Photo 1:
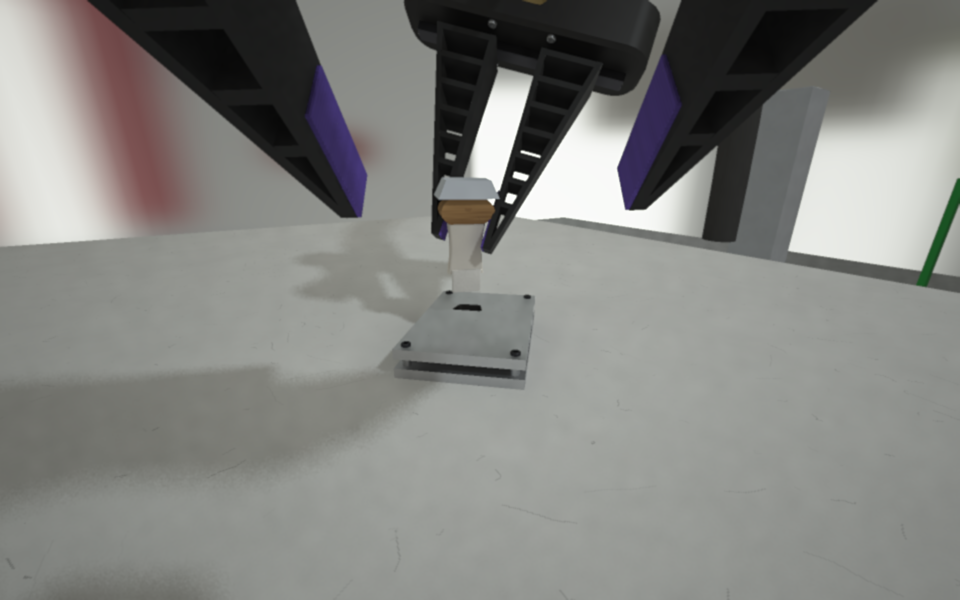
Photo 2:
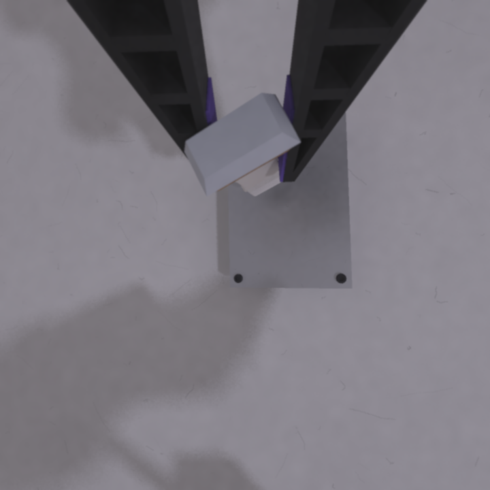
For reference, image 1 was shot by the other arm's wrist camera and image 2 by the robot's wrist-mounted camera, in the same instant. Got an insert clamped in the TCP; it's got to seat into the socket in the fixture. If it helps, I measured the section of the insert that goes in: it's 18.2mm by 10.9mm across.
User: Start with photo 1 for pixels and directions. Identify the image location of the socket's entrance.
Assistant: [468, 307]
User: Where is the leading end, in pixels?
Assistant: [464, 288]
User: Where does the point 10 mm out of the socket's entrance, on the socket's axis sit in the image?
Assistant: [468, 293]
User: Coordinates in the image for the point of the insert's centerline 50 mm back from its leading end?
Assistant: [466, 208]
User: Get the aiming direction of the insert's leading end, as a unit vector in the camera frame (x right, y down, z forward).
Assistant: [-0.04, 0.91, 0.41]
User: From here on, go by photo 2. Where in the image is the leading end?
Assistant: [264, 179]
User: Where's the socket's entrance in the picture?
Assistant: [269, 169]
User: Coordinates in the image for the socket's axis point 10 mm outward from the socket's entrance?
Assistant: [266, 163]
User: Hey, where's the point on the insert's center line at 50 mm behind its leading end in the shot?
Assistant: [244, 152]
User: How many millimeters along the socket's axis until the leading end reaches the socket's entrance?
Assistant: 16.4 mm
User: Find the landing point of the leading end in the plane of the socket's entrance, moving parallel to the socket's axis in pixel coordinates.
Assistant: [270, 187]
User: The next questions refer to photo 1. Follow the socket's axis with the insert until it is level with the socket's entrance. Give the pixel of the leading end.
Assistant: [465, 312]
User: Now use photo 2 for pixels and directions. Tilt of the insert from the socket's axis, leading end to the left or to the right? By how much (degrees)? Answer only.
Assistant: Left, 3°
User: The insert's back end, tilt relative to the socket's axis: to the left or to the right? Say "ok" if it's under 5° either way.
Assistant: ok
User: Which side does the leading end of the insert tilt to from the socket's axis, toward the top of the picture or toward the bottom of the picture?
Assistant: Up
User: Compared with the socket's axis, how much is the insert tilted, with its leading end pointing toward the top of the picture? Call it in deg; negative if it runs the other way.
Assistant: 4
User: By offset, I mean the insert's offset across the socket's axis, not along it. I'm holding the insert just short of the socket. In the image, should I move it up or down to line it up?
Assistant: up
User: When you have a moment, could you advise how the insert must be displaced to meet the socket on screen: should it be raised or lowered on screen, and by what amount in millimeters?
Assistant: Raised, 10.6 mm
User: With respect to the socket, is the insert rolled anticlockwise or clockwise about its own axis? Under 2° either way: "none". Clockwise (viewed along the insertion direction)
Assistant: Anticlockwise
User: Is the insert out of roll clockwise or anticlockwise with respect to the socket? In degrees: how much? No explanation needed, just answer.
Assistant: Anticlockwise, 25°
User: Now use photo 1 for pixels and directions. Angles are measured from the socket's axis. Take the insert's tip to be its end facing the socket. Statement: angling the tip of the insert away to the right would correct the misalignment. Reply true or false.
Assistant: true
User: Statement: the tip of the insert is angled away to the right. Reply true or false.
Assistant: false
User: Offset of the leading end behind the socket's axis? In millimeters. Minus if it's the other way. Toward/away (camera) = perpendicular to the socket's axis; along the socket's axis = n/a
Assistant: -10.4
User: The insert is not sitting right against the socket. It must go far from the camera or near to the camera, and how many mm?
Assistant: Far from the camera, by 10.4 mm.
